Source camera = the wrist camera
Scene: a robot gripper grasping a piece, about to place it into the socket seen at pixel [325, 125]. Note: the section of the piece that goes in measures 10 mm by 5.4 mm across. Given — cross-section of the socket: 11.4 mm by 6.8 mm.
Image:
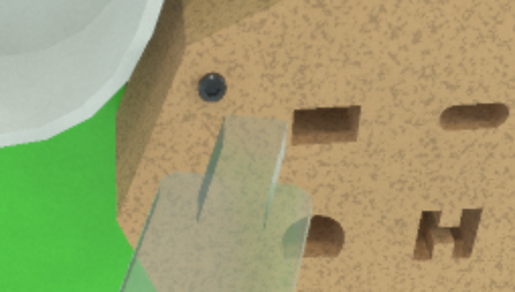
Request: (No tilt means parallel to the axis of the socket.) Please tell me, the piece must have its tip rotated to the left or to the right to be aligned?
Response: To the left.
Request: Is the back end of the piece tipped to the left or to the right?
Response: left
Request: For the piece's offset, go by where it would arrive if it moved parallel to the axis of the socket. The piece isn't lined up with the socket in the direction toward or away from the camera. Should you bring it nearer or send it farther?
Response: Farther
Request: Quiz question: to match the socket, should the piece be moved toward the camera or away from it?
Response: Away from it
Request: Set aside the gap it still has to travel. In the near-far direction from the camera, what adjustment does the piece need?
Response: Move it farther from the camera.
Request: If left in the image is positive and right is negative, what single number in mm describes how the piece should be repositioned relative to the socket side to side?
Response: -11 mm
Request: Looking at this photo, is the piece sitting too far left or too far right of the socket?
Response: It's sitting too far left.
